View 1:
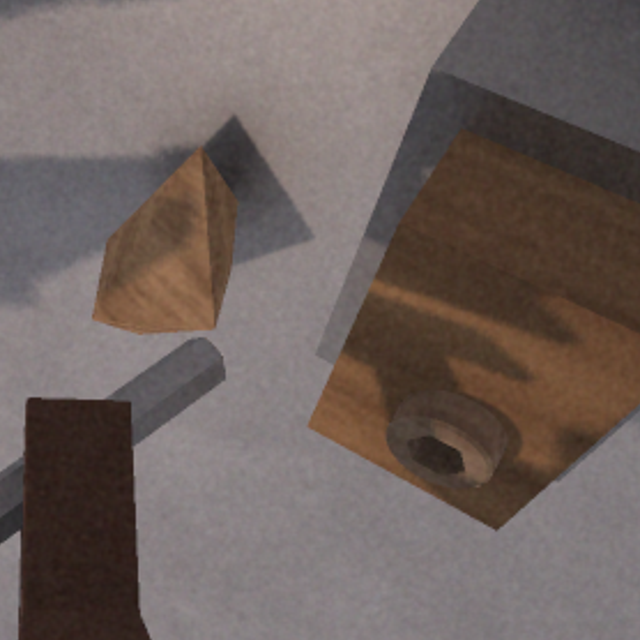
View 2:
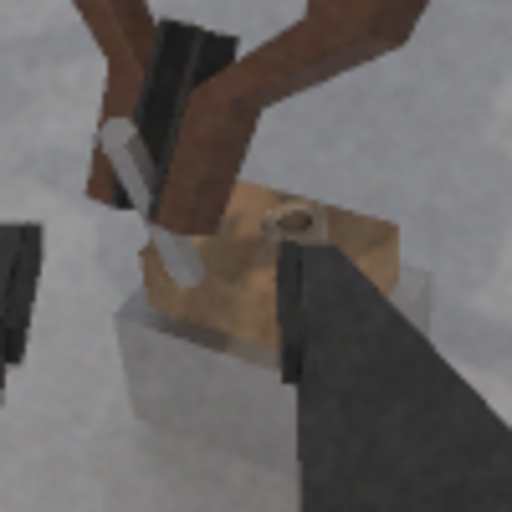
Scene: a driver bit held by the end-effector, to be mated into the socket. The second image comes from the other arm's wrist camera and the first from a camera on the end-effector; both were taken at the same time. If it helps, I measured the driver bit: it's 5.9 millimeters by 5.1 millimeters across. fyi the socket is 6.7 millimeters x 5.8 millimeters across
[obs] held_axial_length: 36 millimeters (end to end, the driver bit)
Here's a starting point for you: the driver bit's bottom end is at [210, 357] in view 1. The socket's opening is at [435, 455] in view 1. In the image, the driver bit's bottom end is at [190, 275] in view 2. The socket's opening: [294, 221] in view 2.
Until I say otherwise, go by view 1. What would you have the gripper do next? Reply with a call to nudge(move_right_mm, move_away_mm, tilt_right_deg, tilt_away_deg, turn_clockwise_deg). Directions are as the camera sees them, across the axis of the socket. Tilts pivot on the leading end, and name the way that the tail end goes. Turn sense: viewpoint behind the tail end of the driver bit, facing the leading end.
nudge(25.2, 3.5, 17, 2, -7)
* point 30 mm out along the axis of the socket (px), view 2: [284, 73]
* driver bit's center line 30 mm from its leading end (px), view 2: [128, 155]
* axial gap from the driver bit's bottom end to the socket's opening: 5.7 mm
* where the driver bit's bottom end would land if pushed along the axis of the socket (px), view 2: [193, 302]
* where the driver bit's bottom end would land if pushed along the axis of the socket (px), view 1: [236, 319]
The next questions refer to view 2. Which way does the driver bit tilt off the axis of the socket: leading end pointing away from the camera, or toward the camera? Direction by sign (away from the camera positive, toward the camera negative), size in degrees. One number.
12
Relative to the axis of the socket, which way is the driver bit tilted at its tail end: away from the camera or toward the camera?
toward
